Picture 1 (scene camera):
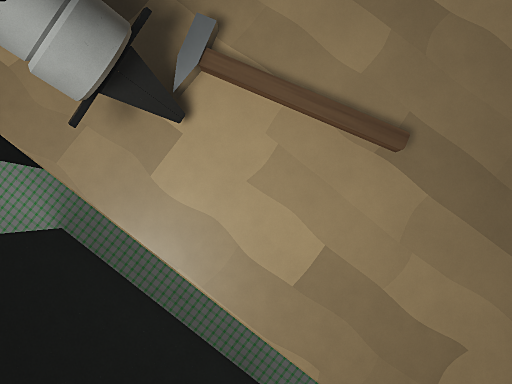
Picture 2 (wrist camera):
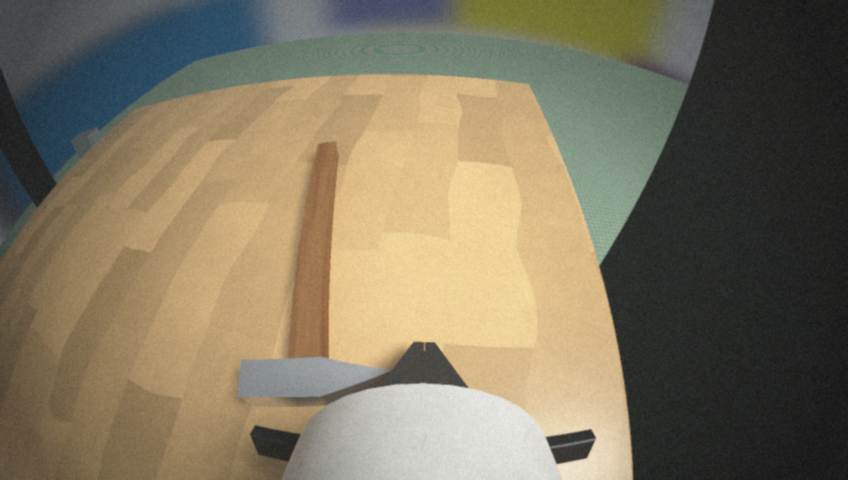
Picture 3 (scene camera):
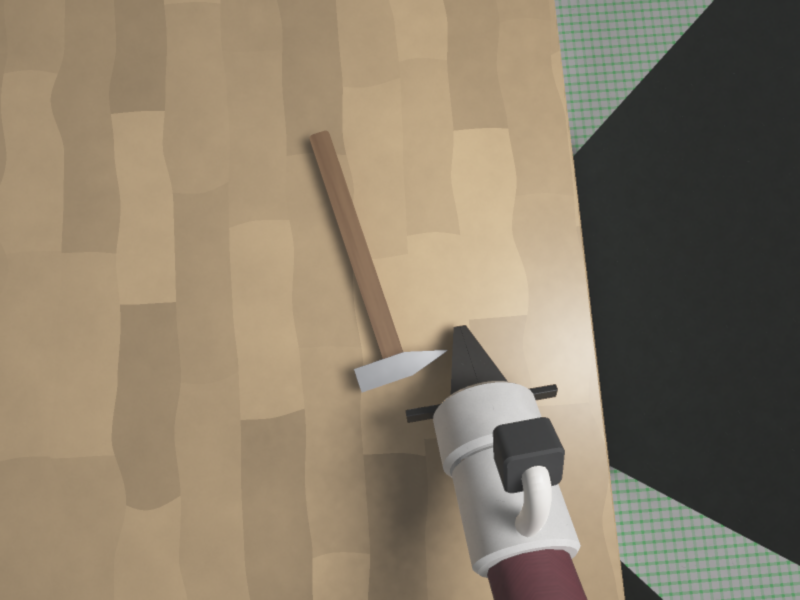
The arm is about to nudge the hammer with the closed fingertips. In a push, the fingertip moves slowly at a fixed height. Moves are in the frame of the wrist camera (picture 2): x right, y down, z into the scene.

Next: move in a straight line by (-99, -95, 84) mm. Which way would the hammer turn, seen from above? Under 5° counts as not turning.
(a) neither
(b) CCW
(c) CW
b
